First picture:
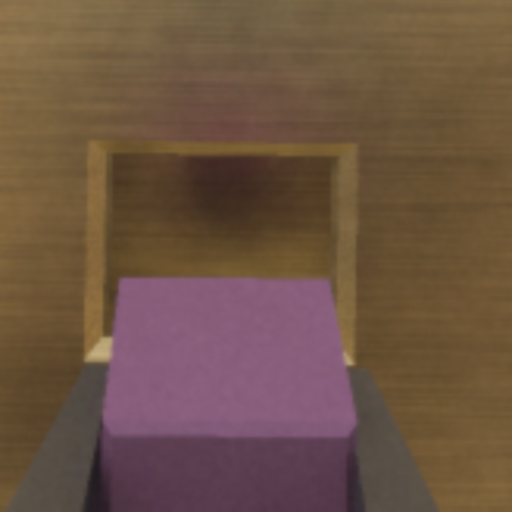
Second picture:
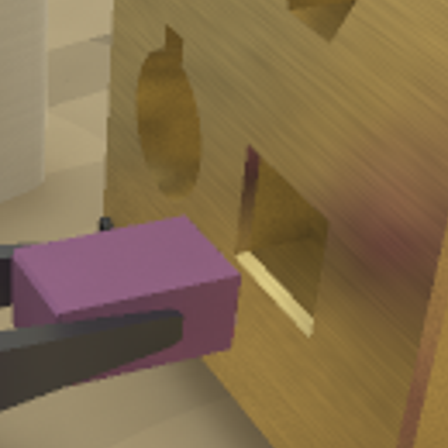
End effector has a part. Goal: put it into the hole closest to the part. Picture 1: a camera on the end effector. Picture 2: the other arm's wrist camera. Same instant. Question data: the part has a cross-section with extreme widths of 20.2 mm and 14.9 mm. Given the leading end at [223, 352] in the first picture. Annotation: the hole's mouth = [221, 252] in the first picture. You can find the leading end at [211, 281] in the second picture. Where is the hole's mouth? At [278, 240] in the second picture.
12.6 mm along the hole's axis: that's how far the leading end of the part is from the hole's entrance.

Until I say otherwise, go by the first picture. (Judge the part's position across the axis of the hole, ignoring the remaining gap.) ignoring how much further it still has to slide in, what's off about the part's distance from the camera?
it's too far
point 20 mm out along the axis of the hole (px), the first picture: [221, 328]
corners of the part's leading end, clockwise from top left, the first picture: [128, 282], [319, 284], [317, 422], [125, 421]
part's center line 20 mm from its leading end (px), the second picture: [106, 303]
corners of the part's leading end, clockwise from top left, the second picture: [190, 221], [241, 275], [232, 341], [184, 286]
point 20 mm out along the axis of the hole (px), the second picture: [174, 261]
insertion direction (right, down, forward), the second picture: [0.92, -0.24, 0.31]
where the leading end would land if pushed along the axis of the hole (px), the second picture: [275, 267]
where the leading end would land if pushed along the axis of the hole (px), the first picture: [223, 303]
